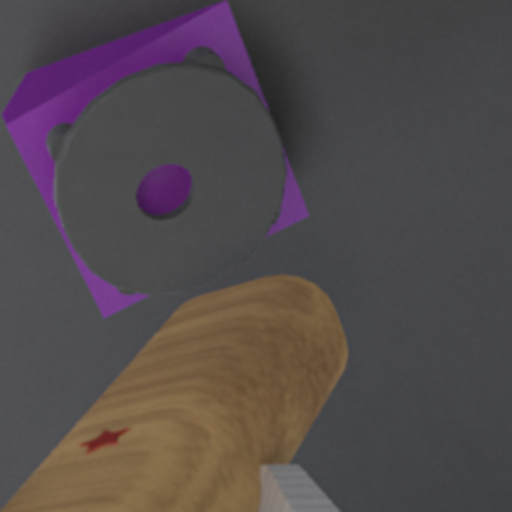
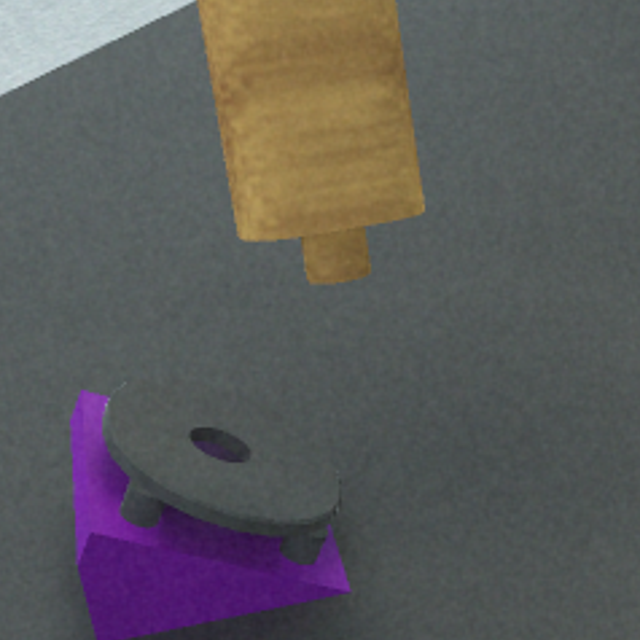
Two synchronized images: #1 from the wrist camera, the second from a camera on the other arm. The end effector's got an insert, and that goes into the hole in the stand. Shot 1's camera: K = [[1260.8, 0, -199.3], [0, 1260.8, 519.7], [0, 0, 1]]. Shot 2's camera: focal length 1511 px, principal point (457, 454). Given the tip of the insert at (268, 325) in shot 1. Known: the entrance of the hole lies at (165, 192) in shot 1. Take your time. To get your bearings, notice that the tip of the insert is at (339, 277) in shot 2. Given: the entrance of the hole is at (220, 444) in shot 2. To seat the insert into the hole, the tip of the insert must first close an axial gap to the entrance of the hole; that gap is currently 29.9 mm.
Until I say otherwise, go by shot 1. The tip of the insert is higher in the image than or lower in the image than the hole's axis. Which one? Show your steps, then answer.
Tip at (268, 325), hole at (165, 192)
Gap along the axis ≈ 29.9 mm
Pushed straight in, it lands at (207, 233)
Its miss has a component of 41.5 px toward the bottom of the picture
Scale that way ≈ 6.61 px/mm
Offset = 41.5 / 6.61 = 6.3 mm
Answer: Lower
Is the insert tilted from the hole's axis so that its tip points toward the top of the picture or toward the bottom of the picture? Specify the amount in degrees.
0°
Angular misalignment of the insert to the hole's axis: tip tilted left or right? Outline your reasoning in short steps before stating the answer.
Tip at (268, 325)
30 mm back along its center line: (193, 429)
If it were straight, that would be at (350, 451)
The difference has a component of 144.8 px left
At about 8.99 px/mm, that's 144.8 / 8.99 = 16.1 mm
Its back end leans asin(16.1 / 30) = 32° that way, so its tip points right
Answer: Right
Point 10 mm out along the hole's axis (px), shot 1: (182, 219)
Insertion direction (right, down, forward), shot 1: [0.00, -0.58, 0.81]
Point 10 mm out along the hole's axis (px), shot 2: (247, 379)
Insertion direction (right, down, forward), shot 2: [-0.40, 0.83, 0.38]
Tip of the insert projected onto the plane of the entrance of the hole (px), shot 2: (251, 486)
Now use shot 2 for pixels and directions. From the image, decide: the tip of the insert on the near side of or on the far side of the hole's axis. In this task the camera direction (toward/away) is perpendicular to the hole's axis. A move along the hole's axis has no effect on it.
Near side
